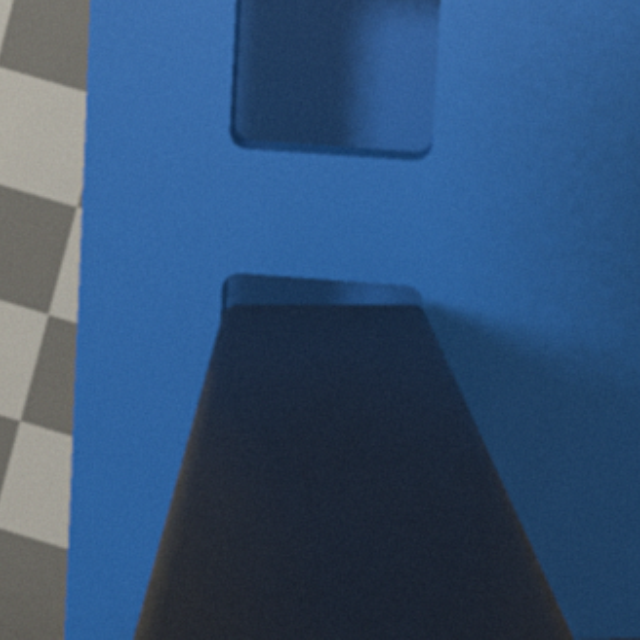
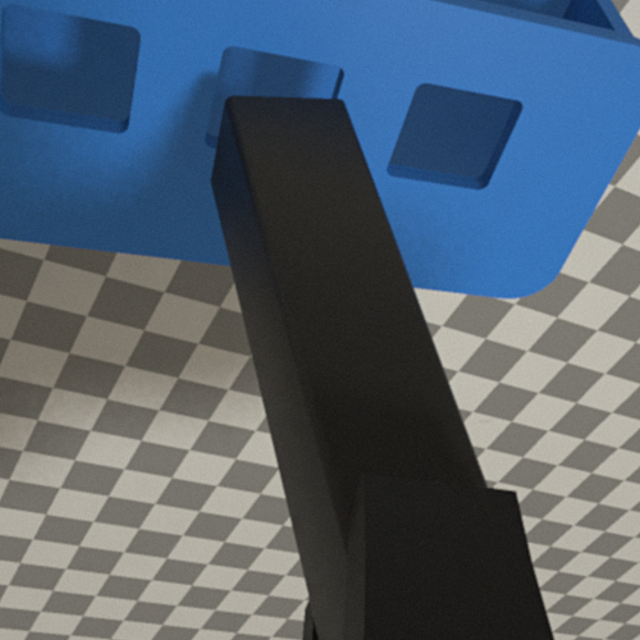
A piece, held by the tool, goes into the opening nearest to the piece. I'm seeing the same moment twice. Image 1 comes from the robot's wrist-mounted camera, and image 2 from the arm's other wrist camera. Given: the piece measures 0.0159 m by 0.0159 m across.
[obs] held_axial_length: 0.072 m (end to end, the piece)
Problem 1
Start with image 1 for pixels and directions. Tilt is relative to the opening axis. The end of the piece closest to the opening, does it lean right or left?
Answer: It leans left.
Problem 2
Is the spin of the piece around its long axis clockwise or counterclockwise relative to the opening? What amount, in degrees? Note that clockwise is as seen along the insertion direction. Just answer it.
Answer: counterclockwise, 3 degrees
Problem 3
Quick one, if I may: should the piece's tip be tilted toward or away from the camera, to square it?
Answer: Toward
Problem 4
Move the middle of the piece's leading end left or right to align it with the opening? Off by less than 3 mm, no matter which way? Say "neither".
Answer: neither
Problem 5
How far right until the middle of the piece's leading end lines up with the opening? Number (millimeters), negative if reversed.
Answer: -0.9
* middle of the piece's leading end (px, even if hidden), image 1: (323, 406)
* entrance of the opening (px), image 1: (317, 377)
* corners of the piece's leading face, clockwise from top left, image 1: (236, 316), (411, 316), (411, 496), (234, 497)
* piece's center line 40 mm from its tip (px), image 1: (336, 603)
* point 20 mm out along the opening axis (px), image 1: (290, 492)
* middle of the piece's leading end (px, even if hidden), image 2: (275, 138)
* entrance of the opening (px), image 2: (273, 108)
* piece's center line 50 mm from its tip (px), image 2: (373, 464)
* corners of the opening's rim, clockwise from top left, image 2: (224, 44), (346, 67), (317, 164), (203, 146)
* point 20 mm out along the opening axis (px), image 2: (283, 200)
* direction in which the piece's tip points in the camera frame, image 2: [-0.28, -0.78, 0.57]
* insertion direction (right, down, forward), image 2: [-0.15, -0.70, 0.70]
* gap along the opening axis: 5.7 mm
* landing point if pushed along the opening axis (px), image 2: (272, 114)
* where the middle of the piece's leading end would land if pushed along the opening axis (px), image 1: (329, 377)
